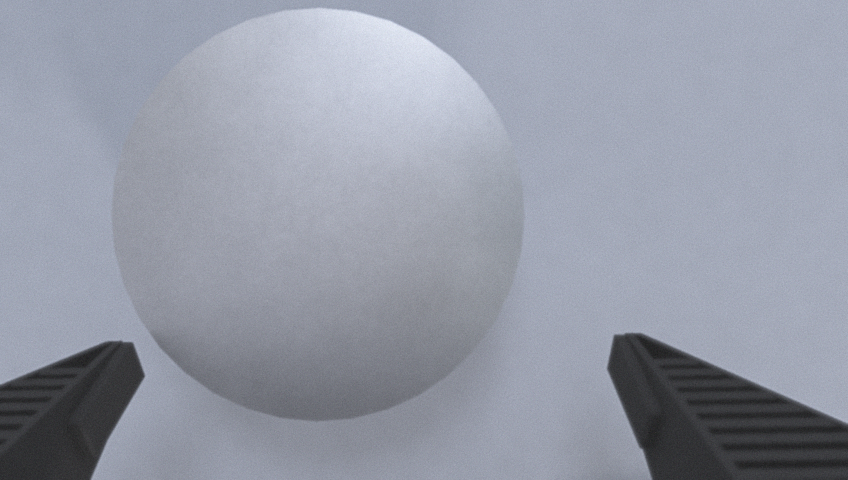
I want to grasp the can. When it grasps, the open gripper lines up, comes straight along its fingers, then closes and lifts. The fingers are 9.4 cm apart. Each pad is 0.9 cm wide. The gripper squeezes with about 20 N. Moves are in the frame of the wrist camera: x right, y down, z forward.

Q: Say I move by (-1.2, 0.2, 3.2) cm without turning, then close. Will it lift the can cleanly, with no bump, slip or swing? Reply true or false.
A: false

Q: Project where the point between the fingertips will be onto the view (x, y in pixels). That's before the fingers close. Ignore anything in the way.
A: (341, 334)
